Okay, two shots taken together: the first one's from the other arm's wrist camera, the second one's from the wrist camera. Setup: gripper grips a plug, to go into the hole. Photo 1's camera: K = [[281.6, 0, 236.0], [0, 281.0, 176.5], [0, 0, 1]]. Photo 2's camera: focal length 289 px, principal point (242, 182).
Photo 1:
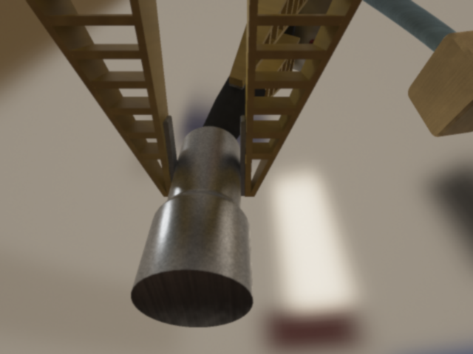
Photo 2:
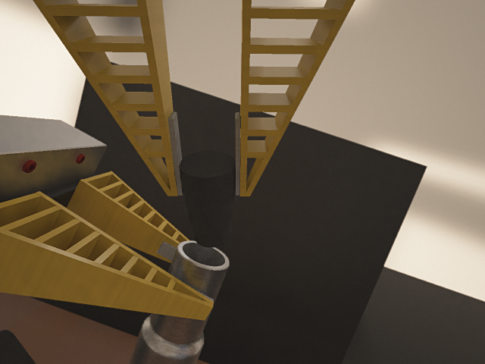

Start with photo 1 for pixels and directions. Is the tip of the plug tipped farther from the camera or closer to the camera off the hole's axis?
farther
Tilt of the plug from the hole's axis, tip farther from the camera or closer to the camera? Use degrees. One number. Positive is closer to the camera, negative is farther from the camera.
-24
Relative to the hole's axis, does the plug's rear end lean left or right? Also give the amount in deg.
20° right
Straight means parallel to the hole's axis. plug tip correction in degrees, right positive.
20
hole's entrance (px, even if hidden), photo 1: (210, 151)
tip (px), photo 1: (216, 138)
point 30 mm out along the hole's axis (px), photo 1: (214, 116)
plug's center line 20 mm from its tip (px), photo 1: (234, 107)
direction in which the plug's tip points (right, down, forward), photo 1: [-0.40, 0.80, -0.45]
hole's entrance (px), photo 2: (204, 253)
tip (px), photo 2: (212, 234)
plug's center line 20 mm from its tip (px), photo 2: (209, 197)
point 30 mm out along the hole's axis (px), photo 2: (227, 192)
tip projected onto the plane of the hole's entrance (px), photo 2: (204, 255)
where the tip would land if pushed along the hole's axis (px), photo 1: (215, 151)
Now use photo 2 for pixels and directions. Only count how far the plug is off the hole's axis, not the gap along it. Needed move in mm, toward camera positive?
-1.8 mm
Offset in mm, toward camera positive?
1.8 mm
